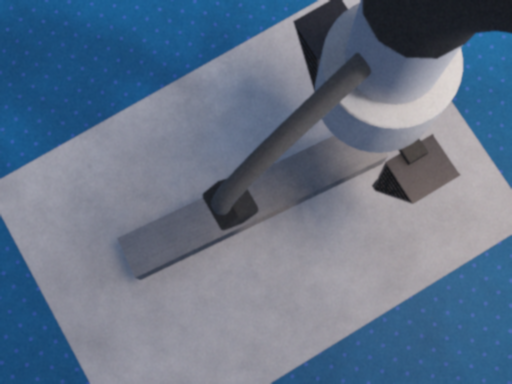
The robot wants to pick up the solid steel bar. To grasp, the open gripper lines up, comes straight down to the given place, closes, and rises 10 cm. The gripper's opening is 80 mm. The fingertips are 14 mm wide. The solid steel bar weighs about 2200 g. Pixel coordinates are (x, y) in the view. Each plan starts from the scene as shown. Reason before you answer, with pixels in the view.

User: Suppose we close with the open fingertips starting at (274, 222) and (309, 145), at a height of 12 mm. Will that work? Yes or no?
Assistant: Way in: a finger hits the solid steel bar at (317, 143).
Answer: No

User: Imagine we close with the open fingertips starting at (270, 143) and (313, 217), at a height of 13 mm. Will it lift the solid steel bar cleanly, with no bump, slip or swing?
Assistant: Way in: clear.
The fingers overlap it by 16 mm from their tips.
Width at the pads: 39 mm
Once gripped, the pads press on it head-on.
Weight: about 2200 g
Center of mass: (254, 199), 39 mm horizontally from the middle of where it's gripped
That's more twist than the pads can resist.
Answer: No.
